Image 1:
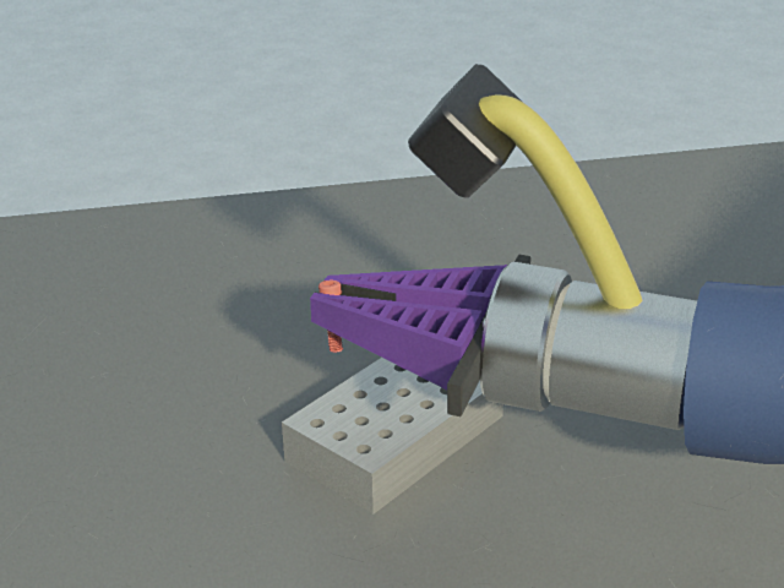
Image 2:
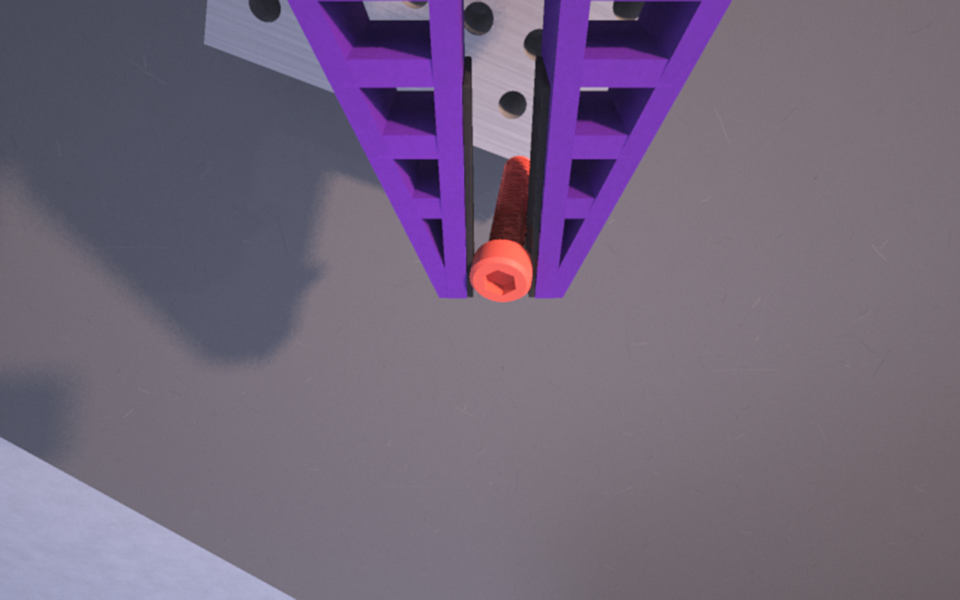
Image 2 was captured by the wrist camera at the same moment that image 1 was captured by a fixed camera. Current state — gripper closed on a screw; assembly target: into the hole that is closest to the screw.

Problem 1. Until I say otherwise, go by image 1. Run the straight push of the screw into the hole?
Not yet. Swing the screw's tail end 3.1° right and 10.2° towards the camera, pivoting on its tip. Then push it straight in.

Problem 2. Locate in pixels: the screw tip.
(336, 349)

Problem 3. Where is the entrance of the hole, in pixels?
(339, 408)

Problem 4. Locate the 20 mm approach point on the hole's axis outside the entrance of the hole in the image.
(337, 372)

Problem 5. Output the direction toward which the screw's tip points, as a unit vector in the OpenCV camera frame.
[0.08, 0.93, 0.37]

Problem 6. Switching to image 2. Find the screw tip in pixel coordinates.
(519, 168)

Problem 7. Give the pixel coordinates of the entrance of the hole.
(512, 105)

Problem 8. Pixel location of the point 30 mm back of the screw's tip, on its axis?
(500, 279)

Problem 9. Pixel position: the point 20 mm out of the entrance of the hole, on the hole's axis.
(516, 141)

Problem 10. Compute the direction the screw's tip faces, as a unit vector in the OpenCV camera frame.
[0.14, -0.72, 0.68]

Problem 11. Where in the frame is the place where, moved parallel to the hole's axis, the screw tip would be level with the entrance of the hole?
(513, 105)

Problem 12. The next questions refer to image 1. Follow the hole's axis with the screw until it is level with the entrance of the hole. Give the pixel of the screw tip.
(338, 408)

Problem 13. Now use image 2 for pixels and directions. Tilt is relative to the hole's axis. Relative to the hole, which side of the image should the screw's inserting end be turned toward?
Left

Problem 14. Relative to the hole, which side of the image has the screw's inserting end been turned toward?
Right
